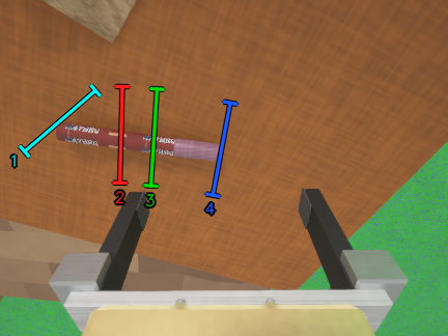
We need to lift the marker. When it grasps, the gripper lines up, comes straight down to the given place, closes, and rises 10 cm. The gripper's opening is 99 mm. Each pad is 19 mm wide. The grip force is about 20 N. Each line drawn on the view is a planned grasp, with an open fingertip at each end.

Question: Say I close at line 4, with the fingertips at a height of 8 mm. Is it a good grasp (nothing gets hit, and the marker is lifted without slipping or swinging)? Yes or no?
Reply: Yes
